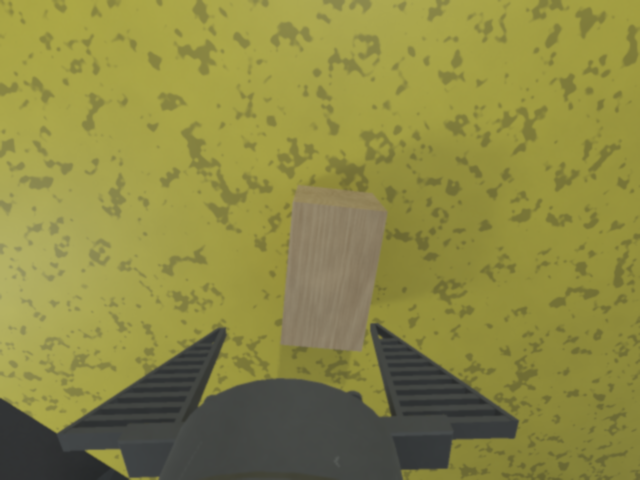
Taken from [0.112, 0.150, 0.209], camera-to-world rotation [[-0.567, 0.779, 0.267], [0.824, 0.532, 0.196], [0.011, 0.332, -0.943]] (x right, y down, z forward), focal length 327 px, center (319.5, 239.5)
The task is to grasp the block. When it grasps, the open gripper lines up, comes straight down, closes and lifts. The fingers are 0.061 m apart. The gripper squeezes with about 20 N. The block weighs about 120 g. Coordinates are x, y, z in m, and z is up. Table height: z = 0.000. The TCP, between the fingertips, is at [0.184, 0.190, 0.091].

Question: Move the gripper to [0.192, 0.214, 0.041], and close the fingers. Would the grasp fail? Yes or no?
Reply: No
